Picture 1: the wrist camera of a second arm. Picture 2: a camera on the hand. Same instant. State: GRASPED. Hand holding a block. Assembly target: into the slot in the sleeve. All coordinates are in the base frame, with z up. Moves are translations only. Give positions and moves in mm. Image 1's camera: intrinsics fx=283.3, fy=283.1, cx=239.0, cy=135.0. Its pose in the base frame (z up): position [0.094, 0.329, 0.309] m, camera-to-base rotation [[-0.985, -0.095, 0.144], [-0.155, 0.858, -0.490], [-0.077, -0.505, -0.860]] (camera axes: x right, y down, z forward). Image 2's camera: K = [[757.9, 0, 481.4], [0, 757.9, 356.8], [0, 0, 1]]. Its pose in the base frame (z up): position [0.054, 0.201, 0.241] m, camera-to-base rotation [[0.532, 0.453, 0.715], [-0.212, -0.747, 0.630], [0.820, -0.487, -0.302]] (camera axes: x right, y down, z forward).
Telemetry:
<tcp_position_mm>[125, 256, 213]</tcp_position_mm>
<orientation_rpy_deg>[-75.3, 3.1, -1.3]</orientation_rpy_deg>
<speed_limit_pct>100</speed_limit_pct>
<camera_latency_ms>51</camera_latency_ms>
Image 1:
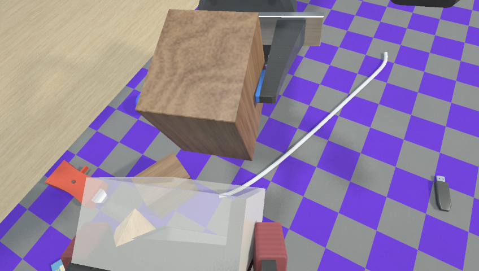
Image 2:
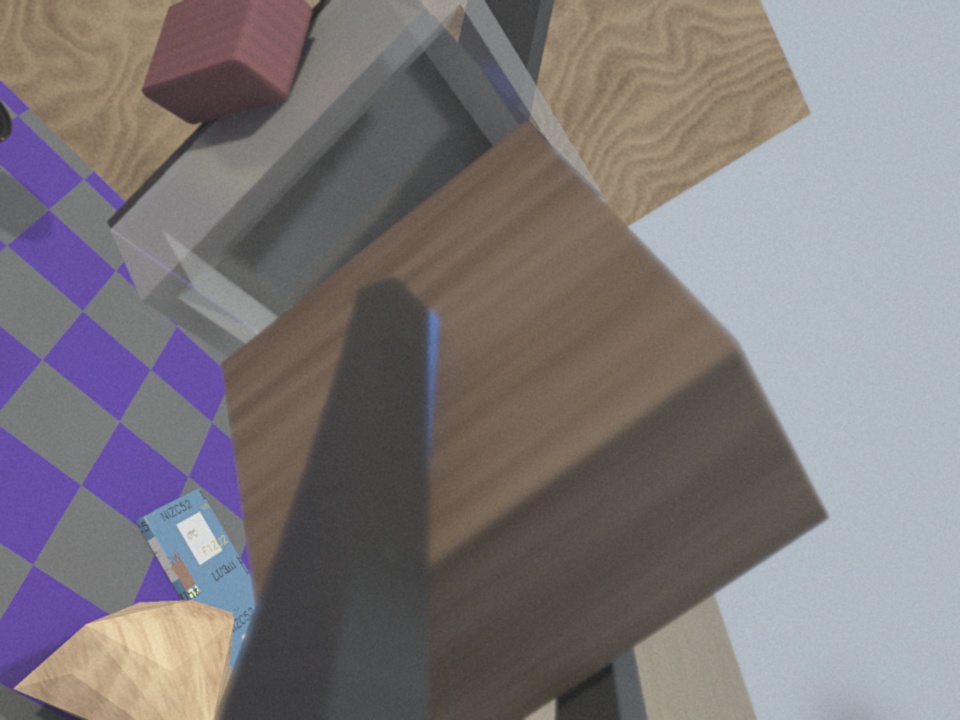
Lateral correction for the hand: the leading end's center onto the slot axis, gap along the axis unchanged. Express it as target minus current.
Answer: [-1, 2, 5]
